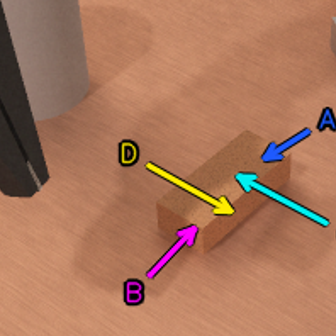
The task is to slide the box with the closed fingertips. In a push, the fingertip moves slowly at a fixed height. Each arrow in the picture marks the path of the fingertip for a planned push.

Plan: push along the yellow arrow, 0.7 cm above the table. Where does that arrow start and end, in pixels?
From [148, 165] to [230, 211]

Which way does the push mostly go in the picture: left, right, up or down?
right

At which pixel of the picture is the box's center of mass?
[225, 189]

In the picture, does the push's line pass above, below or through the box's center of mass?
Below it

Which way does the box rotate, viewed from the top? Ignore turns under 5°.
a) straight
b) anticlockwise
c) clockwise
b
